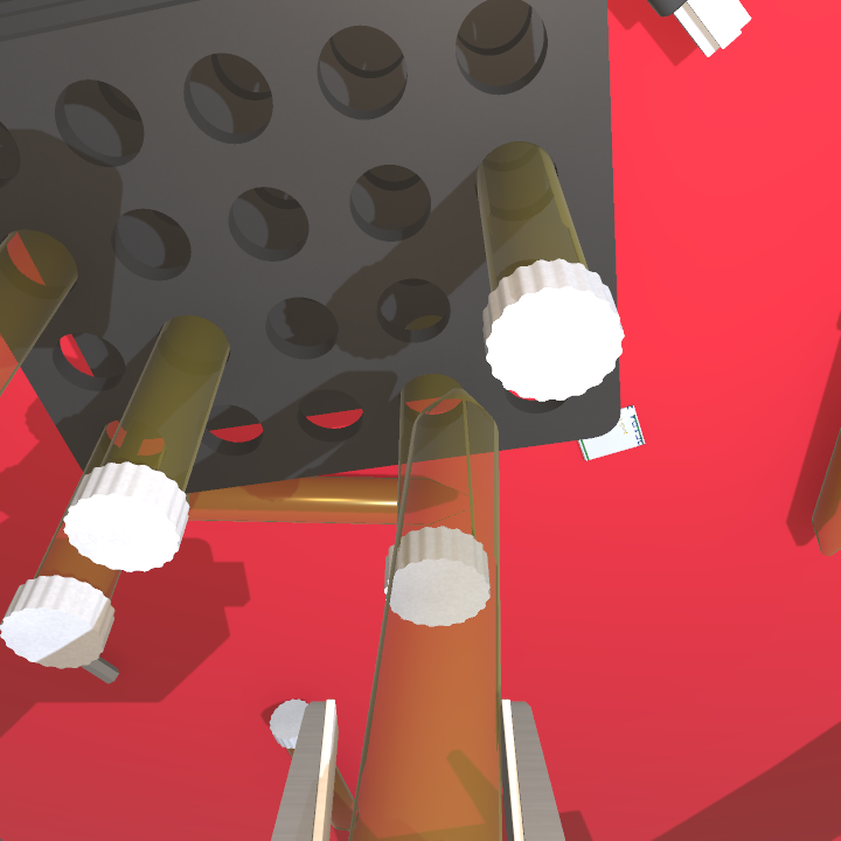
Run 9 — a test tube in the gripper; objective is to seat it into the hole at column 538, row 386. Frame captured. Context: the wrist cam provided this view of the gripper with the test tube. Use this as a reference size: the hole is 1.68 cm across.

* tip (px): x=458, y=396
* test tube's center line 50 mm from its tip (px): x=445, y=567
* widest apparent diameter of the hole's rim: 70 px
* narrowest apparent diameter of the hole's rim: 55 px
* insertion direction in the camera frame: [0.00, -0.63, 0.77]
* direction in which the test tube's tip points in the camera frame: [0.08, -0.54, 0.84]
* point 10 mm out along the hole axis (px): x=543, y=411
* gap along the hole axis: 29.1 mm
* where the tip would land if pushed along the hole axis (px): x=453, y=319
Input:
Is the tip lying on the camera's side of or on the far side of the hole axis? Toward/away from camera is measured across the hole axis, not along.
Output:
camera's side
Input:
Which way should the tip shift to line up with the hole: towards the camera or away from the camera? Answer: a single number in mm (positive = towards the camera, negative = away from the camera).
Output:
-22.2
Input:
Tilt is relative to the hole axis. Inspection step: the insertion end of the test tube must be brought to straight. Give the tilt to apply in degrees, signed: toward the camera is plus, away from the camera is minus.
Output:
7°
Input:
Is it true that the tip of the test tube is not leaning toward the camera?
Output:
Yes
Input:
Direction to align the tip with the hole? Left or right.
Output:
right
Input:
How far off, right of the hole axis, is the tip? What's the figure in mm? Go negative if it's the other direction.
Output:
-17.7
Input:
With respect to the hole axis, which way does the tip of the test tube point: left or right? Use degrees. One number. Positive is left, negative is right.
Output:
-3
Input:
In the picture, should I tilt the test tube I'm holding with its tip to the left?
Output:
Yes
